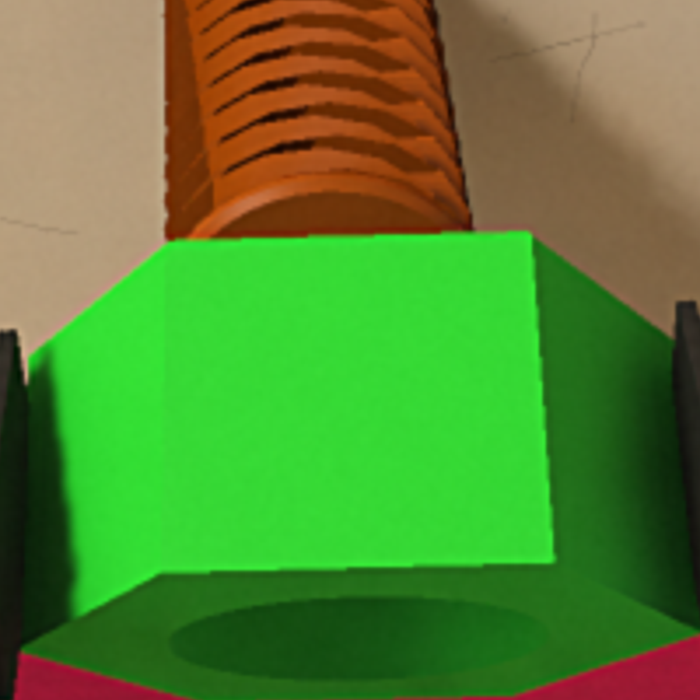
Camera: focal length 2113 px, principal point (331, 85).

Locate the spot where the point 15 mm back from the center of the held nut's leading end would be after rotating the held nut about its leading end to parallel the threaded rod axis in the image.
(371, 546)

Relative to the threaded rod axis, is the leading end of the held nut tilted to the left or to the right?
Right

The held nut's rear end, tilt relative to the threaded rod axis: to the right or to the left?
Left

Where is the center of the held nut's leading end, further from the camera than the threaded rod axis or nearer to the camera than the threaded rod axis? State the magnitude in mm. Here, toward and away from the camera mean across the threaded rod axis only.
Nearer, 4 mm

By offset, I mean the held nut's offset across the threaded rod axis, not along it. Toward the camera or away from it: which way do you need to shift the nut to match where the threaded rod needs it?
Away

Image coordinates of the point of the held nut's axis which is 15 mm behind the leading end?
(357, 604)

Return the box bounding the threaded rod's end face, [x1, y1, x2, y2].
[178, 191, 472, 408]

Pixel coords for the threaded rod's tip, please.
(326, 304)

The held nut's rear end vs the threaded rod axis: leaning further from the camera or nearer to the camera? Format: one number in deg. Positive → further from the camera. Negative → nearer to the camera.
25.5

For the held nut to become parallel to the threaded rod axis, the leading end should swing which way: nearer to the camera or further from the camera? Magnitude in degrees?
Further, 25.5°

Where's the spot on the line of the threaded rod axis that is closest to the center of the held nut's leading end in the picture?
(334, 391)

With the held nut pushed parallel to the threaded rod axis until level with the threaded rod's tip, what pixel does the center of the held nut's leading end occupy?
(341, 256)

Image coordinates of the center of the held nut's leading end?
(350, 342)
